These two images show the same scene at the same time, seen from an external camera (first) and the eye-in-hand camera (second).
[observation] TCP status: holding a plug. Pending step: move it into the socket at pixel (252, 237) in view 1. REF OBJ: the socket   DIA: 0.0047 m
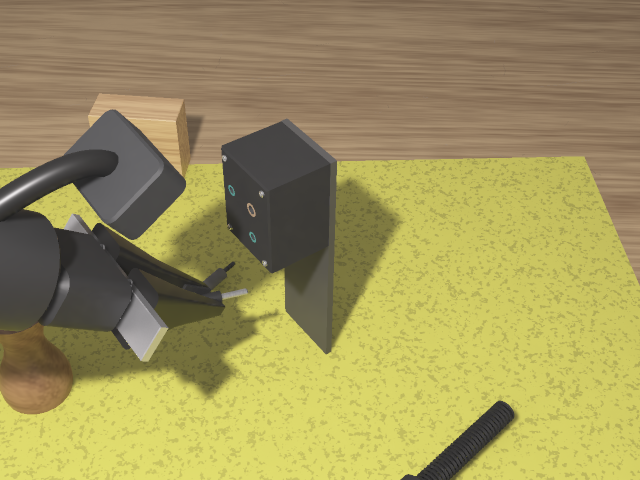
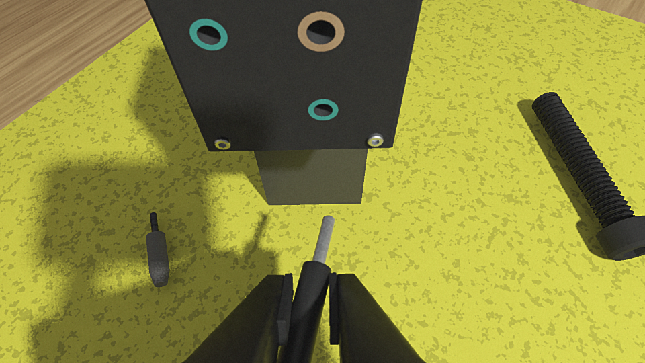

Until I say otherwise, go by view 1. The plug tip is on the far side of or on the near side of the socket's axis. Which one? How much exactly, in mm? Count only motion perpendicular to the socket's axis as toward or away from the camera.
far side, 31.6 mm

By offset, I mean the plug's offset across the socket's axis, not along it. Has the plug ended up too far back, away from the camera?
Yes

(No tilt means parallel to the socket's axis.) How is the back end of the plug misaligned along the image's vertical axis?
Tilted up

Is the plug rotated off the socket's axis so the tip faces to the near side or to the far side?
near side

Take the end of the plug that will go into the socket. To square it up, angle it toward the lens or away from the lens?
Away from the lens
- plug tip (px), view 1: (247, 291)
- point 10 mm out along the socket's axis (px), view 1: (238, 243)
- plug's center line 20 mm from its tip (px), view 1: (217, 297)
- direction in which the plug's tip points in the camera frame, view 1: [0.91, -0.19, 0.36]
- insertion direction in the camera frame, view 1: [0.81, -0.39, 0.44]
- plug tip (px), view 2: (329, 217)
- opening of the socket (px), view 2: (323, 110)
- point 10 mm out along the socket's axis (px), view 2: (323, 142)
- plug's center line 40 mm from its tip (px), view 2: (298, 343)
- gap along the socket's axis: 7.0 mm
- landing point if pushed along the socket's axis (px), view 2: (329, 198)
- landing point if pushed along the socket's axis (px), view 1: (256, 286)

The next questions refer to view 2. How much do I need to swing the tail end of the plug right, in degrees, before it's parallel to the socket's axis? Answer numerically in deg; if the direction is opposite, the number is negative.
13

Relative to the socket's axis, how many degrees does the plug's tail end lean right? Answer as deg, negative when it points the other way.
-13
